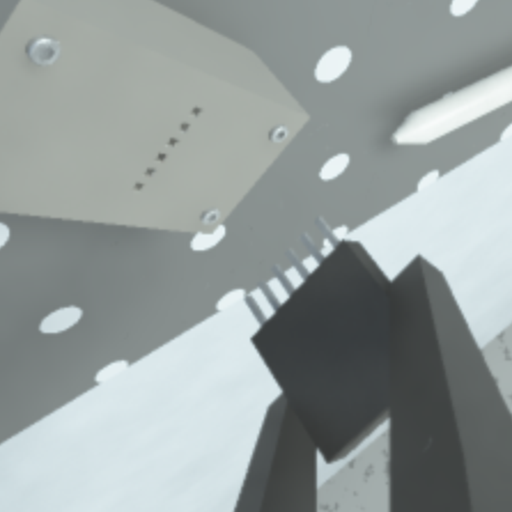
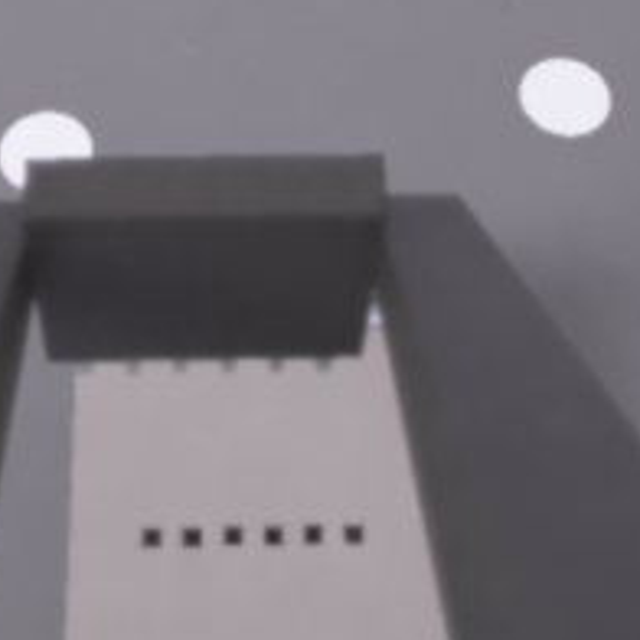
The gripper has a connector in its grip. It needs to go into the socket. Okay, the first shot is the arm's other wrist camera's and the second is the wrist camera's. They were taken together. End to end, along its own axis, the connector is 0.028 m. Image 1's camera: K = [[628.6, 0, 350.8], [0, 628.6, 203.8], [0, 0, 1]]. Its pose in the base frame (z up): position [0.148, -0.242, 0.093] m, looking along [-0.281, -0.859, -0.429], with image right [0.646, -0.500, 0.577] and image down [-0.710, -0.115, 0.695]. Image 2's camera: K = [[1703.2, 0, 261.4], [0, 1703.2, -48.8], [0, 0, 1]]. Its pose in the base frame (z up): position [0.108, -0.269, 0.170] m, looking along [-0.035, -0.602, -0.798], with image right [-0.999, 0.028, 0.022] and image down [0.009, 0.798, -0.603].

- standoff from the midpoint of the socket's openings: 29.1 mm
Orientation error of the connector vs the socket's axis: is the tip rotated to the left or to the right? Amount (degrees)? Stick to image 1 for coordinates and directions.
right, 1 deg
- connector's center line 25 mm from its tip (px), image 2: [205, 209]
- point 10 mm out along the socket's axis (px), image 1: [194, 190]
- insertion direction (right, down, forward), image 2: [-0.02, 0.60, 0.80]
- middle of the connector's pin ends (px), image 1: [281, 259]
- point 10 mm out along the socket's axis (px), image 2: [256, 495]
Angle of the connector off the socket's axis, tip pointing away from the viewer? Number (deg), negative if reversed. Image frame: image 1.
1
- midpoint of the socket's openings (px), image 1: [166, 150]
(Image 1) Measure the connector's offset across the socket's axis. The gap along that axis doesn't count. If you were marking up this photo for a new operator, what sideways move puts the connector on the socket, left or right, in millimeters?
Left, 5.1 mm
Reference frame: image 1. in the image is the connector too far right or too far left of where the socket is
too far right
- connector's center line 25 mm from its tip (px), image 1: [375, 394]
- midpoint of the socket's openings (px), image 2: [253, 535]
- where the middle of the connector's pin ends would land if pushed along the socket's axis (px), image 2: [206, 501]
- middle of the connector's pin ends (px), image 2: [204, 365]
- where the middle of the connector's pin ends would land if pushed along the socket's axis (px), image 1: [193, 136]
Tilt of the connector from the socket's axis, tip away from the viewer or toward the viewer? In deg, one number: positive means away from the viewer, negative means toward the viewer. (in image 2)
1
